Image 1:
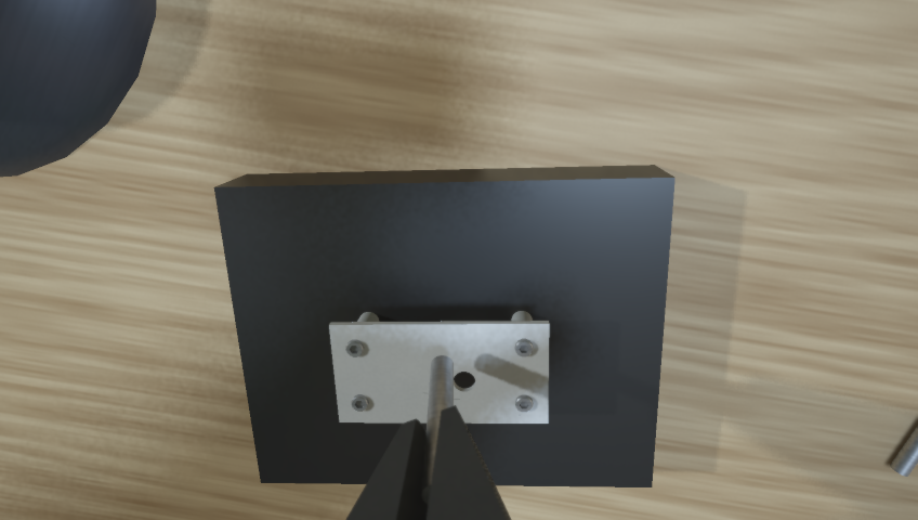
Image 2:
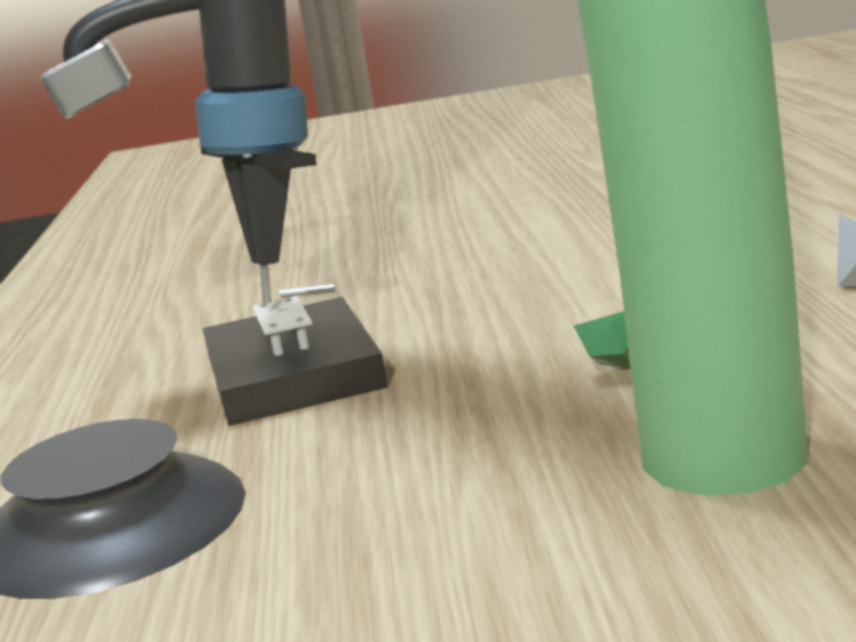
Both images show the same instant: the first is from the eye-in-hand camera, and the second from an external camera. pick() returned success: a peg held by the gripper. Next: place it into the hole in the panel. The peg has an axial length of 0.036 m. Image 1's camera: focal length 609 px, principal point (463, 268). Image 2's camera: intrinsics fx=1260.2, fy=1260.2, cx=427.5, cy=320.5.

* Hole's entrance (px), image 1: (464, 381)
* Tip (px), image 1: (442, 365)
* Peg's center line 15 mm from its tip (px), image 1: (440, 410)
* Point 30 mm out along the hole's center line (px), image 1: (454, 462)
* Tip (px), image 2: (266, 302)
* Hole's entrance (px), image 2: (282, 309)
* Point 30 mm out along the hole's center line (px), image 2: (272, 256)
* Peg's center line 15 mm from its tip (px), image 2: (264, 274)
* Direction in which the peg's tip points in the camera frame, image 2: [0.03, 0.97, 0.24]
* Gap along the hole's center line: 7.2 mm
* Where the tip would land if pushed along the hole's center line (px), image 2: (269, 315)
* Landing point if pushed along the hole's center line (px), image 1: (445, 350)
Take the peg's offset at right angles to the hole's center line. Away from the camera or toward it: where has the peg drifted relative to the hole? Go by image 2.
Toward it
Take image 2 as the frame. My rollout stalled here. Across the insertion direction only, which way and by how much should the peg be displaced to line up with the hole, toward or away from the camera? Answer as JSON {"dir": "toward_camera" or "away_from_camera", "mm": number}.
{"dir": "away_from_camera", "mm": 4.6}
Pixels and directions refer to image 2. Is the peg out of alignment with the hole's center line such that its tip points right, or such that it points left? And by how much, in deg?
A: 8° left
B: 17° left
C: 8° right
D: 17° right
A
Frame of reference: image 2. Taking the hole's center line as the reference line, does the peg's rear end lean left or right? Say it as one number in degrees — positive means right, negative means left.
+8
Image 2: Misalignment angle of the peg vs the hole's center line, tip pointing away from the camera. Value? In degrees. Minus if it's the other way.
-4
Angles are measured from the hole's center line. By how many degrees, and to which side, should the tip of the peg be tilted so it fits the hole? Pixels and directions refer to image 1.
5° to the right
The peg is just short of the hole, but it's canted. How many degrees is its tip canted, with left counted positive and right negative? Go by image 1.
+5°
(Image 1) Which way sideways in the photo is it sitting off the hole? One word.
left
